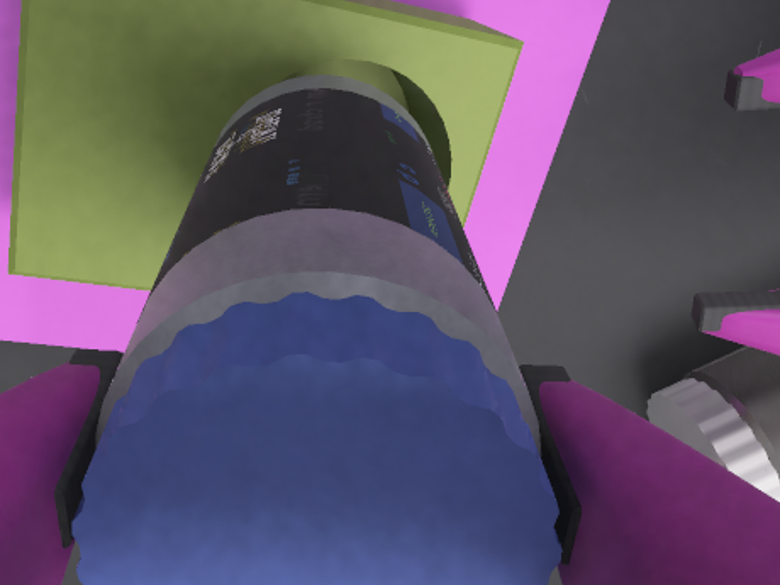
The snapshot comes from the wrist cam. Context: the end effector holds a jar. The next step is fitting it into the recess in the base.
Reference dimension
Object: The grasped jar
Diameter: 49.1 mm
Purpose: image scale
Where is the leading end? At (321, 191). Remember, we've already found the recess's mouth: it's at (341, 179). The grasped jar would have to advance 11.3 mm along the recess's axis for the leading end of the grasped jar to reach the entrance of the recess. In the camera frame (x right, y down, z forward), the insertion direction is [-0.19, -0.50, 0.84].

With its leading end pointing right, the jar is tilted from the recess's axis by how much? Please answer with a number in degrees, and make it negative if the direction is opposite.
12
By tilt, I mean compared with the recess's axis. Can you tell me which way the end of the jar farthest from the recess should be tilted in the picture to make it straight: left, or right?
Right
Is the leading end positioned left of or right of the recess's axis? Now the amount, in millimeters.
left, 7.0 mm
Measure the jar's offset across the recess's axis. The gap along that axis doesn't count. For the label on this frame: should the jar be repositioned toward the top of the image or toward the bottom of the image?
Bottom
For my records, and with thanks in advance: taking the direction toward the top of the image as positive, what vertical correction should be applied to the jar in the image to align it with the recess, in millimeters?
-1.3 mm
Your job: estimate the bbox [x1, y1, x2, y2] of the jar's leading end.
[217, 83, 426, 286]
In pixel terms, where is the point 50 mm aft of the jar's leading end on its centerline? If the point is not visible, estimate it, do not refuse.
(320, 290)
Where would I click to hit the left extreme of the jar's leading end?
(217, 191)
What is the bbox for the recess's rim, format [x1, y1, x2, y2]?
[227, 59, 451, 283]
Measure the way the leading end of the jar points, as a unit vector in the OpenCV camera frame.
[0.02, -0.50, 0.86]
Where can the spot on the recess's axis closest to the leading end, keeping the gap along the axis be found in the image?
(353, 195)
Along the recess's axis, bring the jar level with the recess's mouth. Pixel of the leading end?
(311, 175)
